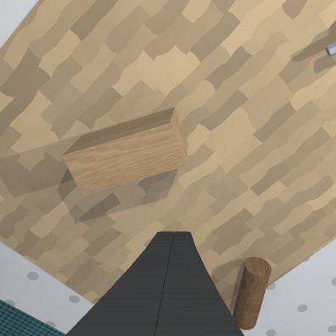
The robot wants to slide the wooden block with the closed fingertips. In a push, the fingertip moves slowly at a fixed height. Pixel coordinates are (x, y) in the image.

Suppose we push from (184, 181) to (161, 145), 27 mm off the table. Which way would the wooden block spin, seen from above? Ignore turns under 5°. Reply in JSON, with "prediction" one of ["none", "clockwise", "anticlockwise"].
{"prediction": "anticlockwise"}
